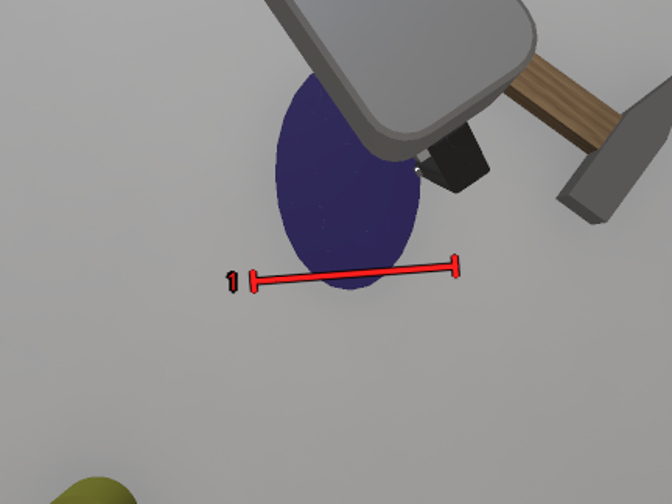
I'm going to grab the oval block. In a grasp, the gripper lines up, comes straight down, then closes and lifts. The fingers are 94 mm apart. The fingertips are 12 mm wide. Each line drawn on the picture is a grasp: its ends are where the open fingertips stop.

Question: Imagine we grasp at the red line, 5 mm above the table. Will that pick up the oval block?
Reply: No
